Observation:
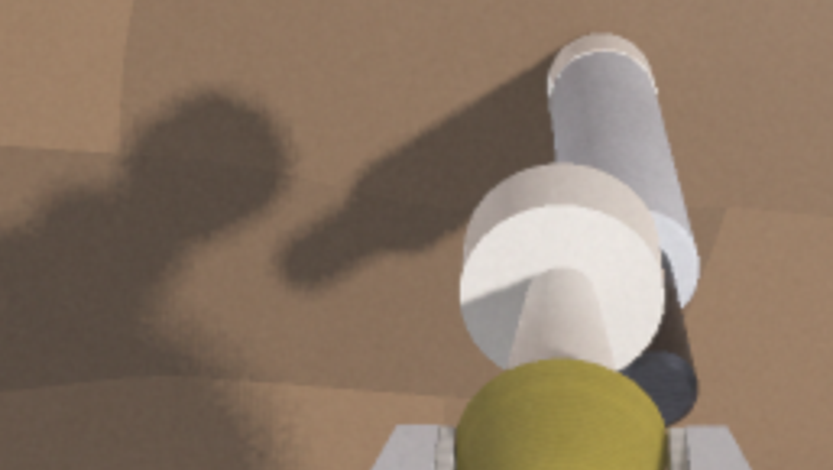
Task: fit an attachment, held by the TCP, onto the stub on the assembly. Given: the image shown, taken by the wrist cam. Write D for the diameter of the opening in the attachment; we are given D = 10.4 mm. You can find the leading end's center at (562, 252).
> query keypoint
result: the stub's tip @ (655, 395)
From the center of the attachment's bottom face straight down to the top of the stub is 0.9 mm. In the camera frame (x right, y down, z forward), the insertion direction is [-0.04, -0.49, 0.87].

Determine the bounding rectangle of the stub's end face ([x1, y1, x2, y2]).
[620, 363, 690, 425]
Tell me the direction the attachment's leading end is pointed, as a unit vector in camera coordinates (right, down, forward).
[0.00, -0.55, 0.84]
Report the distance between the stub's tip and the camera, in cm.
19.8 cm
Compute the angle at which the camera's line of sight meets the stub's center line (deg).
28.0°
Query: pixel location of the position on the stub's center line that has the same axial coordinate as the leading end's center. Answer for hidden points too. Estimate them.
(656, 398)
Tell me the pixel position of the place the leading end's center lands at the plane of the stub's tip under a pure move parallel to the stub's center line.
(561, 248)
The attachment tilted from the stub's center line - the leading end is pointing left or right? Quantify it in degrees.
right, 2.9°
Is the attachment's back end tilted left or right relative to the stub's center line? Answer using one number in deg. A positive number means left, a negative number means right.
2.9
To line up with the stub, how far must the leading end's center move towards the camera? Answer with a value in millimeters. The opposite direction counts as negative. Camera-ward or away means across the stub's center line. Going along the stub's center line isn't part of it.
-18.5
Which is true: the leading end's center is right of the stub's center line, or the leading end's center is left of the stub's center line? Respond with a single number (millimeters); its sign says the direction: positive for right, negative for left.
-7.7
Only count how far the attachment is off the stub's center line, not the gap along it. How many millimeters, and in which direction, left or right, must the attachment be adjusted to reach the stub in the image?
7.7 mm, right
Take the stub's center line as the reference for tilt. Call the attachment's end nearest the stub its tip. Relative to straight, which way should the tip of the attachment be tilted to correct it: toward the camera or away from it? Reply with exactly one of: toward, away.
away
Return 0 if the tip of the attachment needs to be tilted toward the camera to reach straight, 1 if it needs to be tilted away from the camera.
1
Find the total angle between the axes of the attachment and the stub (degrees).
4.8°
